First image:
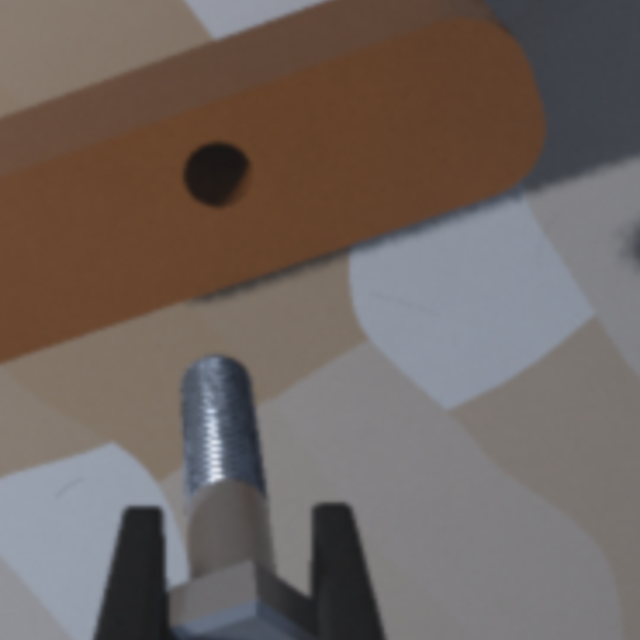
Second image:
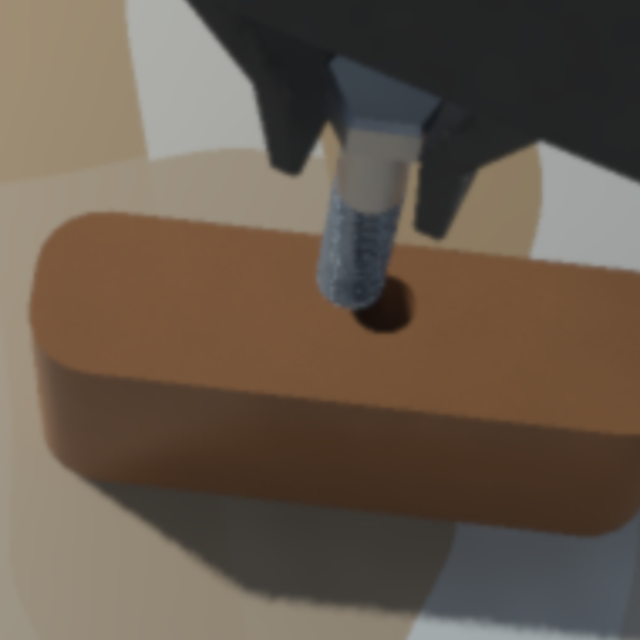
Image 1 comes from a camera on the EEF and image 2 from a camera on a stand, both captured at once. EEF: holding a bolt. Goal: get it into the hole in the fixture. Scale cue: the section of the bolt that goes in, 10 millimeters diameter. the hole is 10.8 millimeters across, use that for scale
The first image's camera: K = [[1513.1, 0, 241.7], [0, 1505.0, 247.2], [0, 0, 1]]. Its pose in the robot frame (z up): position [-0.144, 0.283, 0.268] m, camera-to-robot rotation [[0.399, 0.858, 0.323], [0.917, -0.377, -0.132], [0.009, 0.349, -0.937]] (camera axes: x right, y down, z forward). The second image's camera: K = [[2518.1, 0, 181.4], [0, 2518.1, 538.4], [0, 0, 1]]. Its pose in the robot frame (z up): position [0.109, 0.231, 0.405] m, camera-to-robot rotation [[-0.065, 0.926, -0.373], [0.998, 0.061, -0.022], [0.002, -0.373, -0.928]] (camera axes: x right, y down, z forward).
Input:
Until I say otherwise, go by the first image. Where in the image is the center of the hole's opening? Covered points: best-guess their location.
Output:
(218, 175)
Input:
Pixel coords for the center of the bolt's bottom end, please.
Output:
(216, 385)
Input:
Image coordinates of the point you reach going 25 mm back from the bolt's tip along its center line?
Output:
(224, 483)
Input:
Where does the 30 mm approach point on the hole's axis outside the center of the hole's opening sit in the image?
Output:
(216, 241)
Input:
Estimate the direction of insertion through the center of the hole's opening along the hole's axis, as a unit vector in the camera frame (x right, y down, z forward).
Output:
[-0.01, -0.35, 0.94]
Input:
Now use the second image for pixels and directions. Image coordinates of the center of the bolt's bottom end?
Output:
(350, 278)
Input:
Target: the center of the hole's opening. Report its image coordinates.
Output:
(383, 304)
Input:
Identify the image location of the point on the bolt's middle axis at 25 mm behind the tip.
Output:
(366, 202)
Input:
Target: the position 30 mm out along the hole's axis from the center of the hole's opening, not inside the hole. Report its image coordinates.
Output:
(398, 212)
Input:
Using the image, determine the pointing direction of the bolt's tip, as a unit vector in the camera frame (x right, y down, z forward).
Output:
[-0.02, 0.31, 0.95]
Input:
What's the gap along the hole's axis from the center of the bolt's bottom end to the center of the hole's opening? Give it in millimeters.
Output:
38.5 mm
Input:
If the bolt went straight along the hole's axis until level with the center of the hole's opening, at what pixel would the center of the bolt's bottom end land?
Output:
(334, 392)
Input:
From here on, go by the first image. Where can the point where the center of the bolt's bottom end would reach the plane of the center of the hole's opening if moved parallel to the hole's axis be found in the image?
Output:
(218, 280)
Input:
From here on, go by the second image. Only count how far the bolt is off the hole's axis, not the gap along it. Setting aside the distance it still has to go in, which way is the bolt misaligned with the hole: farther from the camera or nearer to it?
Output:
Nearer
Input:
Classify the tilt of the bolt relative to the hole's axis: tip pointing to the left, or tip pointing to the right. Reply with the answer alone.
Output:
Left
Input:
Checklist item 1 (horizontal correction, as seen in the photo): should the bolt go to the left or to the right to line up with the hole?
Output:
Right
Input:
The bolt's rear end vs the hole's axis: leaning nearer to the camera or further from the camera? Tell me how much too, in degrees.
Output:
4° nearer
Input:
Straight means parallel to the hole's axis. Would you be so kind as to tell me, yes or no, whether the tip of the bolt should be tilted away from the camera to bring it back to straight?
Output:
No
